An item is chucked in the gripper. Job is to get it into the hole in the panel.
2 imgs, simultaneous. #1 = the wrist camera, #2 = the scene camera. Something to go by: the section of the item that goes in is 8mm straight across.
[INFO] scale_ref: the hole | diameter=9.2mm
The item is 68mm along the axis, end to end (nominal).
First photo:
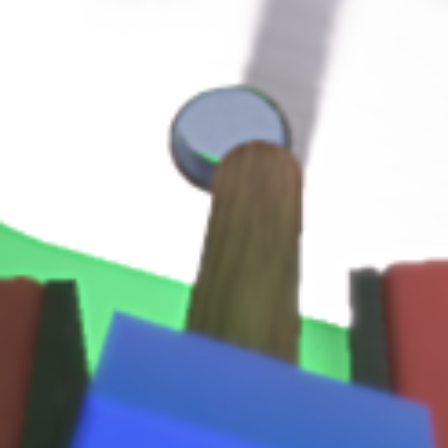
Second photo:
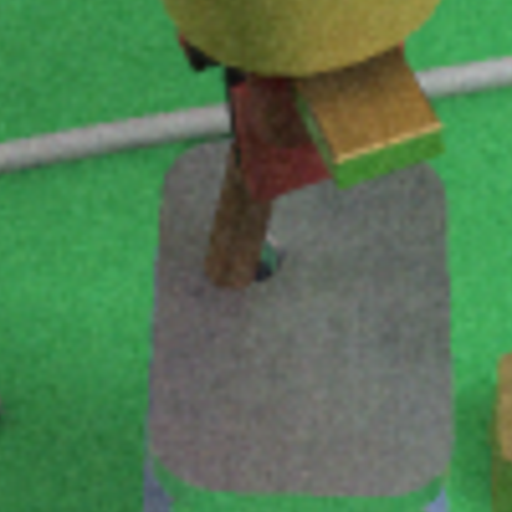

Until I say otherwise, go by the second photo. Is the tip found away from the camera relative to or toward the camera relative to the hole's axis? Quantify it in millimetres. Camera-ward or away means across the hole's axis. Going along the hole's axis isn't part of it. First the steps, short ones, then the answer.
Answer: The second photo: tip at (230, 270), hole at (248, 255)
The first photo: tip at (259, 185), hole at (228, 142)
Let g be the gap along the axis, d the offset away from the second photo's camera, and s the offset to the right in the second photo
s ≈ -2.6 mm
In the second photo it looks -2.2 mm out along the axis: 0.64 g + 0.77 d = -2.2
In the first photo it looks 2.8 mm across the axis (right is positive): -0.97 d + 0.26 s = 2.8
Solving: g = 0.9 mm, d = -3.6 mm
=> Toward, 3.6 mm
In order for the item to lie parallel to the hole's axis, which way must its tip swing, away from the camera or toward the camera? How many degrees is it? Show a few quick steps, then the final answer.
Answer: If it were straight, the item would be seen about 40° from end-on
It's seen about 44° from end-on
Its rear end leans 44 - 40 = 4° away from the camera, so its tip points toward the camera
=> Away, 4°
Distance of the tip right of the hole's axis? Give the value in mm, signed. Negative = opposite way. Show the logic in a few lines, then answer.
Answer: Tip at (230, 270), hole at (248, 255)
Gap along the axis ≈ 0.8 mm
Pushed straight in, it lands at (230, 273)
Its miss has a component of 17.3 px left
Scale that way ≈ 6.67 px/mm
Offset = 17.3 / 6.67 = 2.6 mm
=> -2.6
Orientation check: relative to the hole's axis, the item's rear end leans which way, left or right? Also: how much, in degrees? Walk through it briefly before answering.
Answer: Tip at (230, 270)
10 mm back along its center line: (241, 223)
If it were straight, that would be at (231, 226)
The difference has a component of 9.2 px right
At about 6.8 px/mm, that's 9.2 / 6.8 = 1.4 mm
Its rear end leans asin(1.4 / 10) = 8° that way, so its tip points left
=> Right, 8°
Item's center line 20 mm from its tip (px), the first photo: (249, 270)
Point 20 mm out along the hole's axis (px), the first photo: (222, 260)
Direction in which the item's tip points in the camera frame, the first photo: [-0.04, -0.25, 0.97]
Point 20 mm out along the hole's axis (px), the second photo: (251, 167)
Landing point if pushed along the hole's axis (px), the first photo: (259, 181)
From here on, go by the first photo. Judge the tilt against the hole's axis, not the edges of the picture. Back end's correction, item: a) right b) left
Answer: a
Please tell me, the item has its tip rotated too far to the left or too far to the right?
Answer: Too far to the right.
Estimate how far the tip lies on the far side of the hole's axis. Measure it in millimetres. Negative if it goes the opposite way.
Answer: 3.5
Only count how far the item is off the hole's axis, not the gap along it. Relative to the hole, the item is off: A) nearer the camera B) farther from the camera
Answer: B
